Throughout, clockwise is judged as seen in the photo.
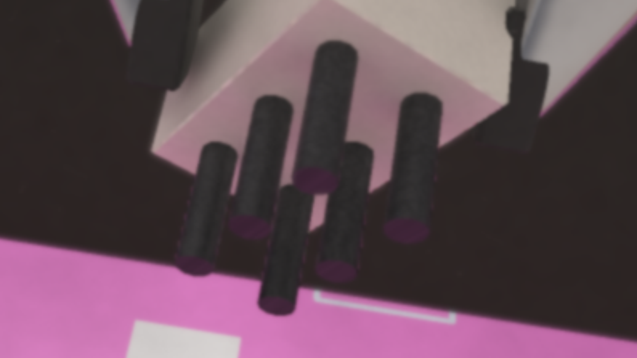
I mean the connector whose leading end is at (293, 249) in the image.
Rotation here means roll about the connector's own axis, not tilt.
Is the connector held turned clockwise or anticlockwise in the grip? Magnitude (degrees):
28° clockwise
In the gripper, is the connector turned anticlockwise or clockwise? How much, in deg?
28° clockwise
